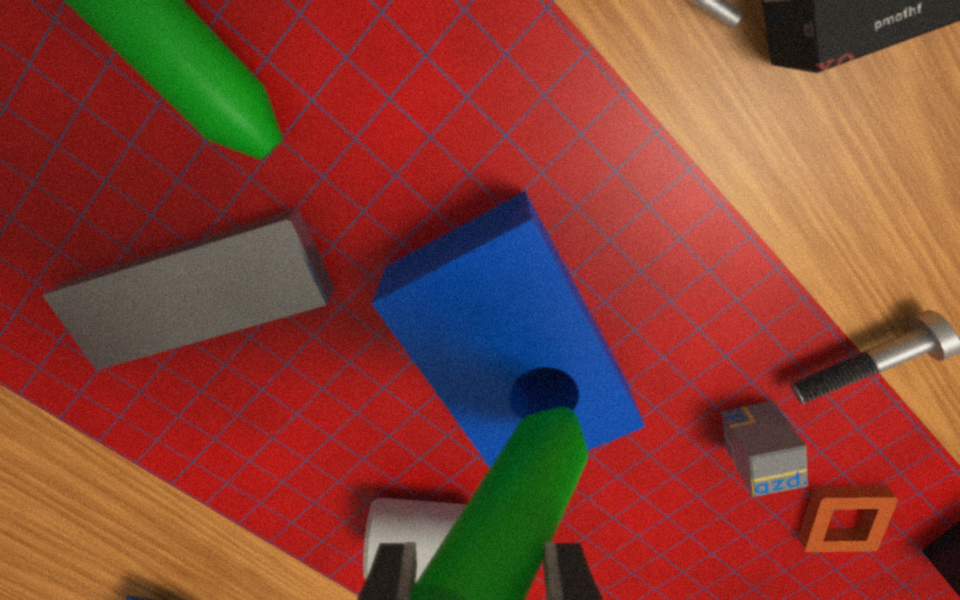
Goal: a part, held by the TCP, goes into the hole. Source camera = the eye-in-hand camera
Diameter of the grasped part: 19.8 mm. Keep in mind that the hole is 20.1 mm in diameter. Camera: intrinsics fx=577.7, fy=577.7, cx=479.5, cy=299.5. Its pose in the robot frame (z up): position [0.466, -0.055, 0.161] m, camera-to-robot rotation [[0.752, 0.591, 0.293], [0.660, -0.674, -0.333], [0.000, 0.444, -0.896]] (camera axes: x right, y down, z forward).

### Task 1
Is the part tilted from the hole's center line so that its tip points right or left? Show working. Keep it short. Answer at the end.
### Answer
Tip at (565, 418)
50 mm back along its center line: (488, 560)
If it were straight, that would be at (598, 578)
The difference has a component of 105.9 px left
At about 4.96 px/mm, that's 105.9 / 4.96 = 21.4 mm
Its tail end leans asin(21.4 / 50) = 25° that way, so its tip points right
So: Right

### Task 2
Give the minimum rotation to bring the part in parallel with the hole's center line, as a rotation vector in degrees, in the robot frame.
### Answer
[-18, 19, 0]

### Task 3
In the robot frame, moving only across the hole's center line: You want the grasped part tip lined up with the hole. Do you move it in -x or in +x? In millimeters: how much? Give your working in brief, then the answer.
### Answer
Move right ≈ -4.7 mm, along [0.60, 0.80, 0.00]
Move away from the camera ≈ -2.5 mm, along [0.80, -0.60, 0.00]
x: -4.7 × 0.6 + -2.5 × 0.8 = -4.8 mm
So: -x, 4.8 mm

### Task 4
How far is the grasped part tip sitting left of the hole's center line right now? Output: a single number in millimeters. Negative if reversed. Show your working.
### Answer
Tip at (565, 418), hole at (543, 396)
Gap along the axis ≈ 8.2 mm
Pushed straight in, it lands at (561, 400)
Its miss has a component of 16.4 px right
Scale that way ≈ 3.5 px/mm
Offset = 16.4 / 3.5 = 4.7 mm
So: -4.7

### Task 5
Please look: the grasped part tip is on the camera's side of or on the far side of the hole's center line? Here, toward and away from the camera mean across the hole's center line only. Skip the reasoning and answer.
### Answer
Far side

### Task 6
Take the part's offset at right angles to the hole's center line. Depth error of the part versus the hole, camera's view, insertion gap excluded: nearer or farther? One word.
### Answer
farther

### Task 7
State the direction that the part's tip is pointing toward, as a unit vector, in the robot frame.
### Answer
[0.31, 0.30, -0.90]

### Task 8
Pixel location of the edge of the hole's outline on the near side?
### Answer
(538, 367)

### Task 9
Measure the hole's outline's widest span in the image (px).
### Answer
70 px

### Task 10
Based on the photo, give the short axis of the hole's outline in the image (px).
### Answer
57 px

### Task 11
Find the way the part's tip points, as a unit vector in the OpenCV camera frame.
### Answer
[0.43, -0.42, 0.80]

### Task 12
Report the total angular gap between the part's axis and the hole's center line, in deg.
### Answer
26°
